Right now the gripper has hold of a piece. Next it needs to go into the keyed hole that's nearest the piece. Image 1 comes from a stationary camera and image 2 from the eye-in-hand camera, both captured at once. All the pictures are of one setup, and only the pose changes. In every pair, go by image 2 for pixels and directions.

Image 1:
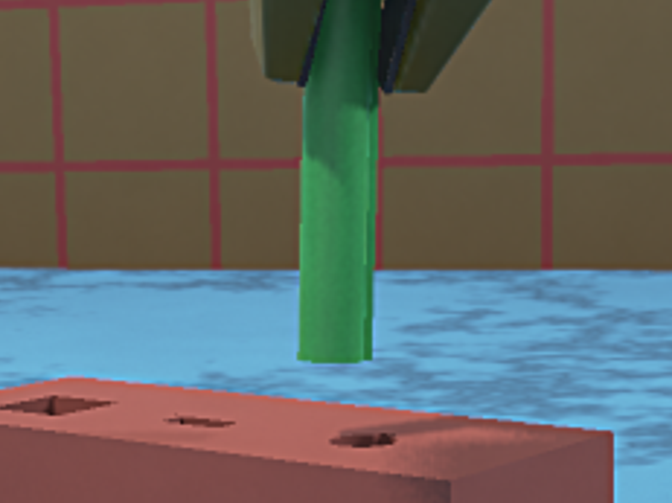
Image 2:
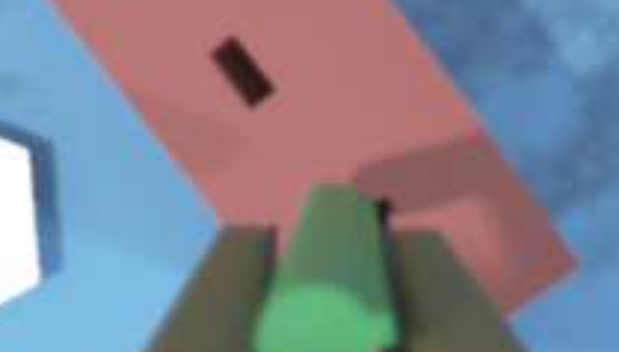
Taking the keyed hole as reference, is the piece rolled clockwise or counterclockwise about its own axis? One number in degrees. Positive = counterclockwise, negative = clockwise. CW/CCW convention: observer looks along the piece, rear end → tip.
-24
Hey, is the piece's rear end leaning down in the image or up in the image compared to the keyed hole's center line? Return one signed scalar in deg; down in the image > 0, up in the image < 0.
-2
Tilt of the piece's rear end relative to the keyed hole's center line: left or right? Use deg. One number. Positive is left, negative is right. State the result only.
-3
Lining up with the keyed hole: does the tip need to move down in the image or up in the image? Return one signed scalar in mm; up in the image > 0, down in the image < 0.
-3.0
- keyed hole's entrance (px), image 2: [358, 226]
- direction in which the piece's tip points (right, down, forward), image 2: [0.14, -0.22, 0.96]
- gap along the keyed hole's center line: 8.8 mm

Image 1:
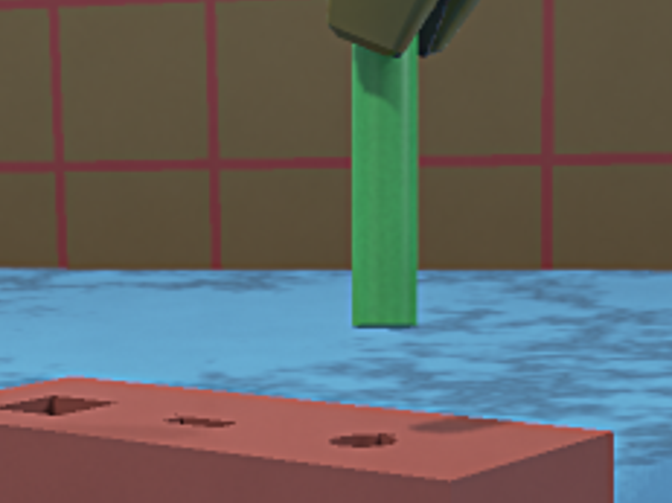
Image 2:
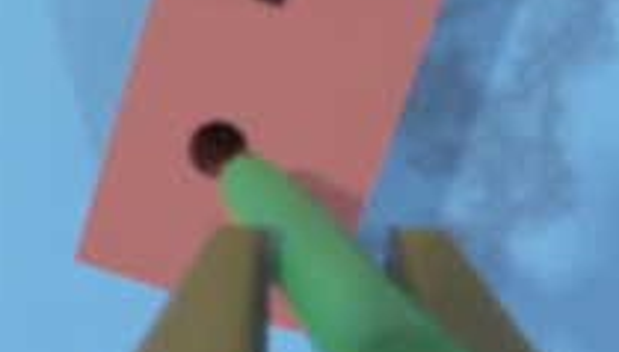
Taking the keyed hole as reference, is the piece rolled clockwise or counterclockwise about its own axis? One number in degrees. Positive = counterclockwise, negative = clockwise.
18
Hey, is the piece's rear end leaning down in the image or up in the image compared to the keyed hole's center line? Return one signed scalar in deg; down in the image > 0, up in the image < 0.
-3
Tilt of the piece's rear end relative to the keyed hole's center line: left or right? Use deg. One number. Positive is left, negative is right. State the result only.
-11
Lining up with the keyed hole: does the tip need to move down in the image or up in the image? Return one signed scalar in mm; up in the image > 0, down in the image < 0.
1.3
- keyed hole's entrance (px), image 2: [218, 149]
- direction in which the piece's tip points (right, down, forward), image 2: [-0.11, -0.31, 0.94]
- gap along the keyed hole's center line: 12.3 mm

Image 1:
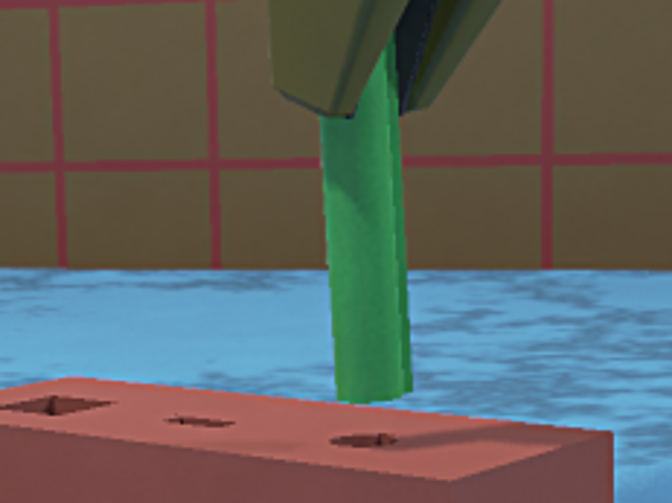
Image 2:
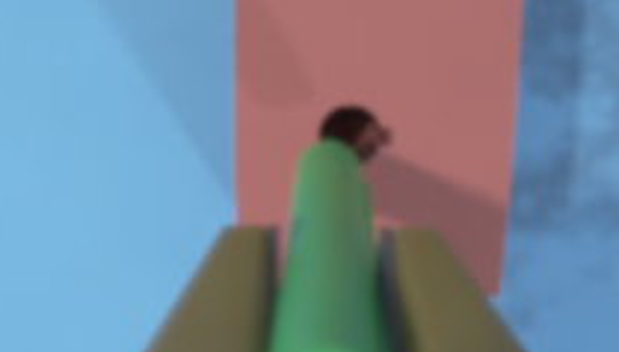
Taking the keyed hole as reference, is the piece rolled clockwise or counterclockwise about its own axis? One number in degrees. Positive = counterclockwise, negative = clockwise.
-28
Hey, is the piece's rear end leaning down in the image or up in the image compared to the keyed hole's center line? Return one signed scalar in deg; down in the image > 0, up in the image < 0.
-1
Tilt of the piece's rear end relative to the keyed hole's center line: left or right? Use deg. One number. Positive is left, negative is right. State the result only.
3
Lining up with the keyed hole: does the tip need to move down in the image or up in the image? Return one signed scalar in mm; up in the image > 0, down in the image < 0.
3.0
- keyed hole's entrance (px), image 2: [350, 135]
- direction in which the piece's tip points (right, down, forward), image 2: [0.12, -0.37, 0.92]
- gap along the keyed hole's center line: 5.5 mm

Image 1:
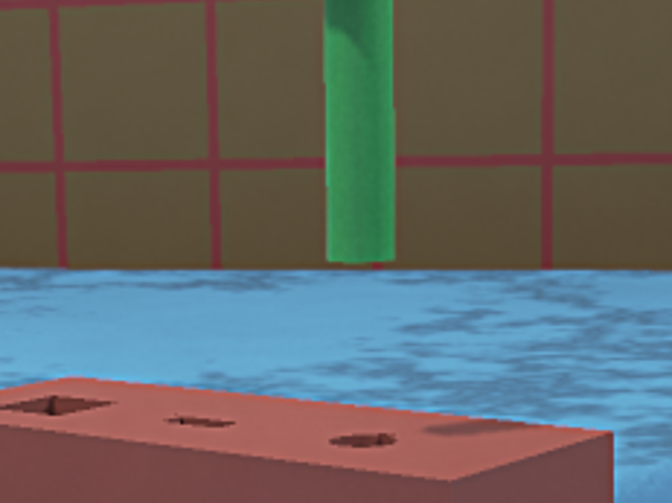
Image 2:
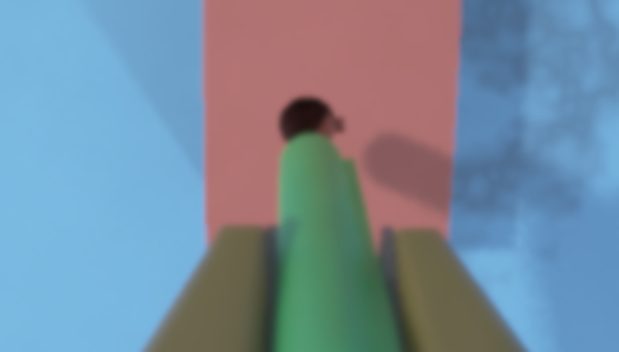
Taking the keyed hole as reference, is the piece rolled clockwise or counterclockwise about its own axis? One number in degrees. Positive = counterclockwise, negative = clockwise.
0
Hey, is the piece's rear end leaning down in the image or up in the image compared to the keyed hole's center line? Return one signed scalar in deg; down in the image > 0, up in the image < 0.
0
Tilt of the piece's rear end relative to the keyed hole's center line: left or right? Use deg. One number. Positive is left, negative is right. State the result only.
0
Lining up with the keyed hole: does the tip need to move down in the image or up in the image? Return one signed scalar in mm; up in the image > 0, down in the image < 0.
0.0
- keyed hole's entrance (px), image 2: [307, 124]
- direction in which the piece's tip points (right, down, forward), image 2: [0.08, -0.39, 0.92]
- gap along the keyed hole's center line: 20.2 mm
